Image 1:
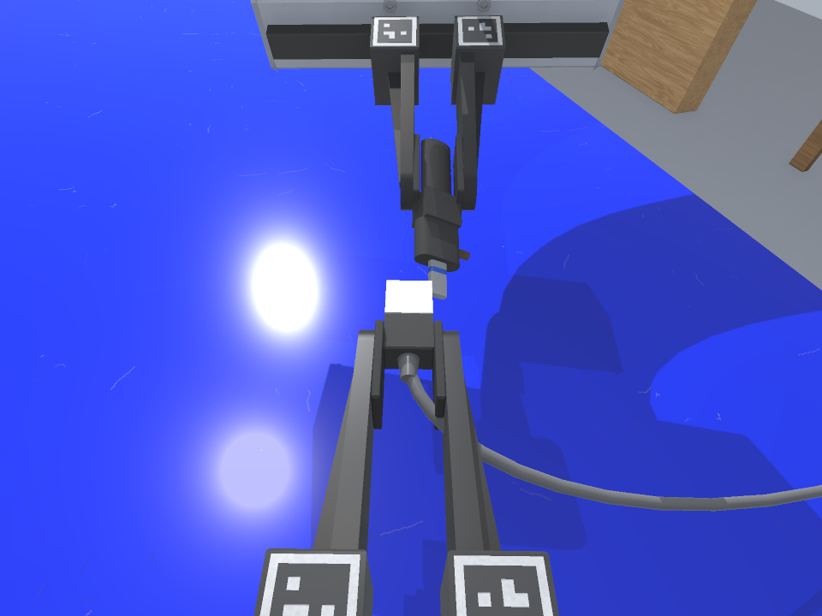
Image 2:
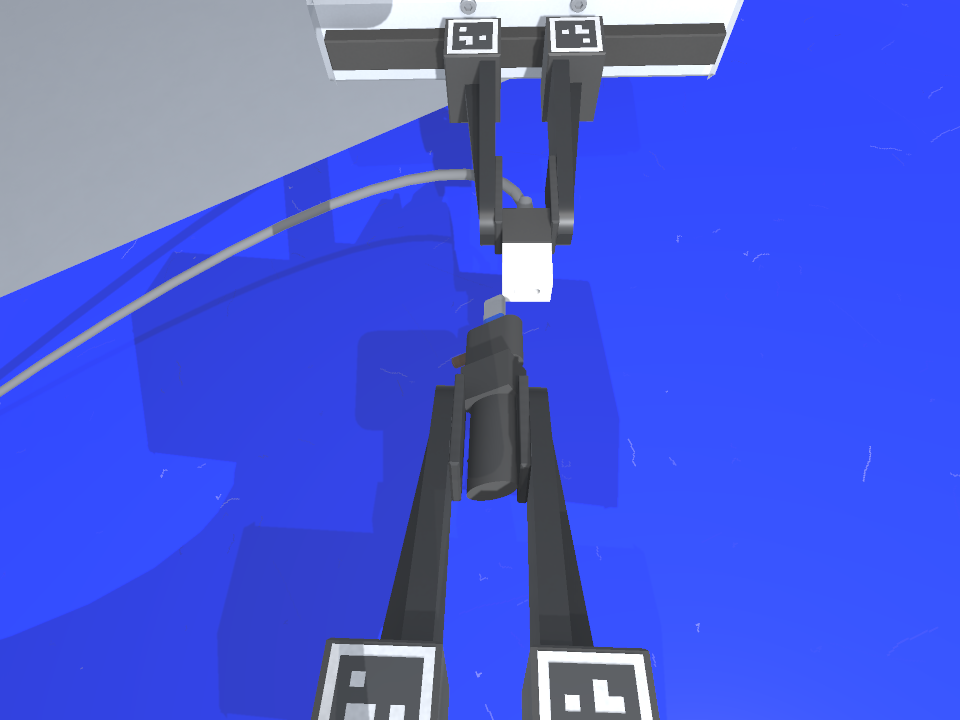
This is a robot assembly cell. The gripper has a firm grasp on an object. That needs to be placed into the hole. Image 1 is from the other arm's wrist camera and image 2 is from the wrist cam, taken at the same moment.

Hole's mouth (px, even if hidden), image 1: (409, 292)
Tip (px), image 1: (437, 296)
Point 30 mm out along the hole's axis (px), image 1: (409, 226)
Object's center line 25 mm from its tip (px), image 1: (436, 224)
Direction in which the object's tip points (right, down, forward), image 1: [-0.02, 0.91, -0.42]
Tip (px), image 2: (494, 300)
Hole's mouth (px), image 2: (526, 292)
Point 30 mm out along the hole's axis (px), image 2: (529, 400)
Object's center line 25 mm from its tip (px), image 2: (493, 371)
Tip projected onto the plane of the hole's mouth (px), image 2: (494, 297)
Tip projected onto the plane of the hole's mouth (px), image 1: (437, 298)
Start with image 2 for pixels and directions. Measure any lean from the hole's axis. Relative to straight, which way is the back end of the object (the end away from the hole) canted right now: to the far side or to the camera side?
Camera side
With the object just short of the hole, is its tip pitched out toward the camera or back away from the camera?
Back away from the camera
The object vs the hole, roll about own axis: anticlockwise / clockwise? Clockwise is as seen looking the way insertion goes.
Anticlockwise
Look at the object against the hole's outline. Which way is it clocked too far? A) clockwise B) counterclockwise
B
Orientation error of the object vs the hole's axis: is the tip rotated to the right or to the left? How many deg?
Left, 0.1°
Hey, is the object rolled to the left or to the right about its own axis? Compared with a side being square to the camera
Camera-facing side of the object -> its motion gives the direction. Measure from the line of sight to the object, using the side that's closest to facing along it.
Left
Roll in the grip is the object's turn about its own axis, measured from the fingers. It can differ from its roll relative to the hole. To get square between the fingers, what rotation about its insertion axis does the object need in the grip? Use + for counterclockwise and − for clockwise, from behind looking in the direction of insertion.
-31.4°
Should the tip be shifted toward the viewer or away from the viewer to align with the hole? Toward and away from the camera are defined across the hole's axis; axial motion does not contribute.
Toward
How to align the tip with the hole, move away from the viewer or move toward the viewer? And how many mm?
Toward, 2.3 mm
